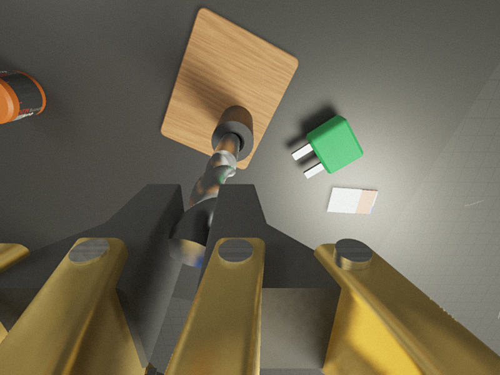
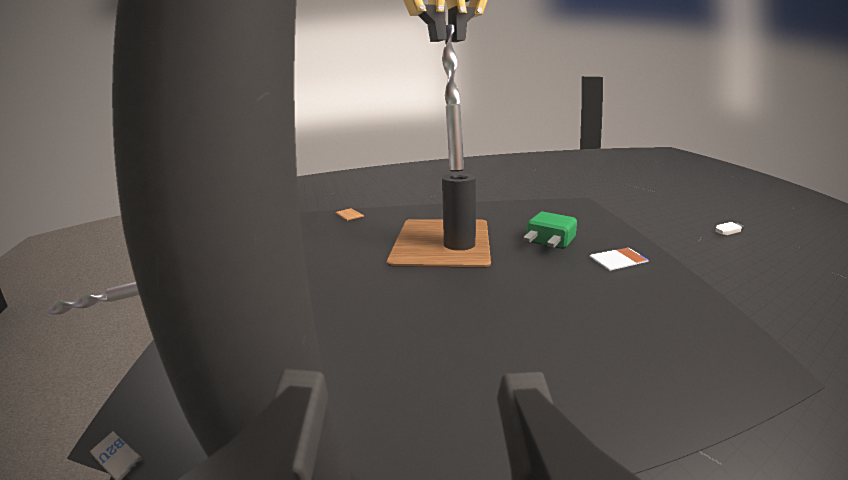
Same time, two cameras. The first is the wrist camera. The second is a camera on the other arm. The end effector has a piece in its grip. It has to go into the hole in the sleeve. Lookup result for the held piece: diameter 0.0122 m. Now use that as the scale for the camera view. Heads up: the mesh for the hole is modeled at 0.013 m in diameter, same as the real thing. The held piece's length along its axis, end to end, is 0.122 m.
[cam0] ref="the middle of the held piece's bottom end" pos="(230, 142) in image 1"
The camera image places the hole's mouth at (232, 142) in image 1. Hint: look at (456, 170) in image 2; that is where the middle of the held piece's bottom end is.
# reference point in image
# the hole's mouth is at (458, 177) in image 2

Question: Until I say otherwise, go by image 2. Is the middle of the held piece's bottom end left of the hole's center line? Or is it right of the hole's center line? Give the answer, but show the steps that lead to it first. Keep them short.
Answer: Leading end at (456, 170), hole at (458, 177)
Gap along the axis ≈ 5.3 mm
Pushed straight in, it lands at (457, 177)
Its miss has a component of 1.9 px left
Scale that way ≈ 1.21 px/mm
Offset = 1.9 / 1.21 = 1.6 mm
Final answer: left

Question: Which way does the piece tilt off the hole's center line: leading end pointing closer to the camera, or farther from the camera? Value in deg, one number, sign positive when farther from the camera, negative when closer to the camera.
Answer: -7

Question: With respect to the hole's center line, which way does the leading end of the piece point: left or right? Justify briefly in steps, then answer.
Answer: Leading end at (456, 170)
50 mm back along its center line: (453, 110)
If it were straight, that would be at (455, 110)
The difference has a component of 2.4 px left
At about 1.25 px/mm, that's 2.4 / 1.25 = 1.9 mm
Its rear end leans asin(1.9 / 50) = 2° that way, so its leading end points right
Final answer: right

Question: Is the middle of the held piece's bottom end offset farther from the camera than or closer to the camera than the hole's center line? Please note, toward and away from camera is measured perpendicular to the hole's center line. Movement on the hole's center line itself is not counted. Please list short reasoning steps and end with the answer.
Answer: Image 2: leading end at (456, 170), hole at (458, 177)
Image 1: leading end at (230, 142), hole at (232, 142)
Let g be the gap along the axis, d the offset away from image 2's camera, and s the offset to the right in image 2
s ≈ -1.6 mm
In image 2 it looks 5.4 mm out along the axis: 0.97 g + 0.23 d = 5.4
In image 1 it looks 0.3 mm out along the axis: 0.3 g - 0.94 d + 0.17 s = 0.3
Solving: g = 5.3 mm, d = 1.1 mm
Final answer: farther
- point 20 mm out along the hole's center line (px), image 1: (230, 152)
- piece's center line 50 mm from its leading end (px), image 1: (223, 161)
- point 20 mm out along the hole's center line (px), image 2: (458, 153)
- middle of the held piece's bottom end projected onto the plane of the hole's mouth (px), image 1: (230, 140)
